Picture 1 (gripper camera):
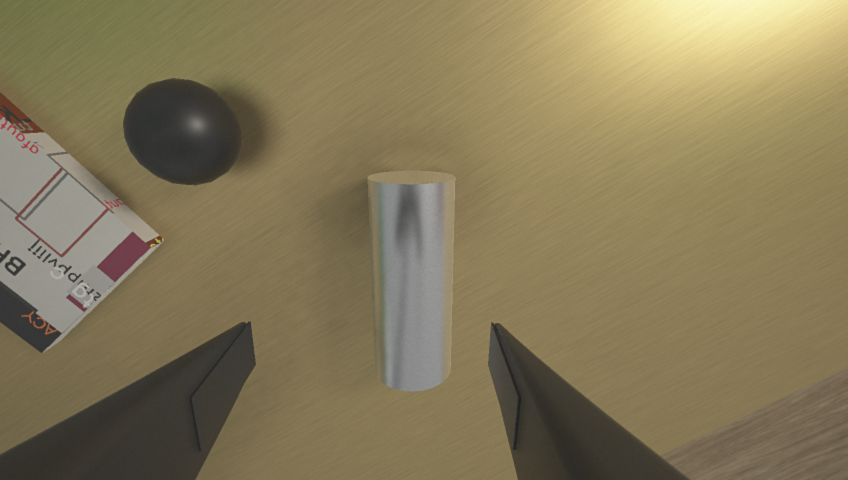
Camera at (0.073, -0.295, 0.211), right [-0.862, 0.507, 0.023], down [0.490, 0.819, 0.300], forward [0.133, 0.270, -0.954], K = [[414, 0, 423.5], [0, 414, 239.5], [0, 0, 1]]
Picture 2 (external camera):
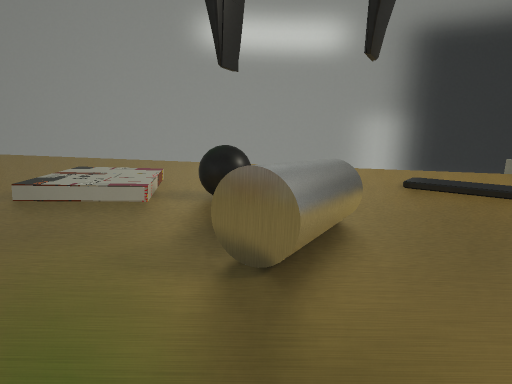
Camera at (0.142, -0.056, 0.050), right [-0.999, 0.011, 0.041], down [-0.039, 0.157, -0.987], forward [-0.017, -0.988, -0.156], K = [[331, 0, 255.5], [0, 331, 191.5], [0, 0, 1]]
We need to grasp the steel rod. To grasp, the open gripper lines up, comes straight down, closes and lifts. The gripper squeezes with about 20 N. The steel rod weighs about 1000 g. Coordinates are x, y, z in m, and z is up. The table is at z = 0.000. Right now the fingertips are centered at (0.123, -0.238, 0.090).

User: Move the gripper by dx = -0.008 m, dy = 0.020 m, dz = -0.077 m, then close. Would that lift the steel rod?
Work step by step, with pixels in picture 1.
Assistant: Open fingertips: (346, 285) and (496, 286)
Their height above the table: 0.013 m
Way in: clear.
The fingers overlap it by 0.027 m from their tips.
Width at the pads: 0.040 m
Once gripped, the pads press on it head-on.
Weight: about 1000 g
Center of mass: (412, 278), 0.007 m horizontally from the middle of where it's gripped
The pads can hold that.
Answer: Yes.

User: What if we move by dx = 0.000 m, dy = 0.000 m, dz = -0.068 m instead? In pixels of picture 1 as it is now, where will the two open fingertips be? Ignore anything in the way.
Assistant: (305, 268) and (465, 269)

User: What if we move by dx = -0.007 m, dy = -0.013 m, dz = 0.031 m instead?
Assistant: (195, 359) and (509, 360)

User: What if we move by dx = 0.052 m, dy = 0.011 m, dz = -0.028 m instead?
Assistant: (195, 383) and (382, 383)

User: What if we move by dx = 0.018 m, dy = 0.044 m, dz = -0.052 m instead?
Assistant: (319, 370) and (480, 370)

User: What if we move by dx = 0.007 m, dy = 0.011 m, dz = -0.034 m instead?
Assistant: (285, 327) and (471, 327)

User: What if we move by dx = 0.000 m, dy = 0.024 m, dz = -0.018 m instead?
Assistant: (309, 364) and (510, 365)

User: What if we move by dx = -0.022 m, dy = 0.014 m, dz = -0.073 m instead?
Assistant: (361, 266) and (516, 267)

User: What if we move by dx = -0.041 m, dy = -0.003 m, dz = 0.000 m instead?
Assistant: (351, 277) and (597, 279)
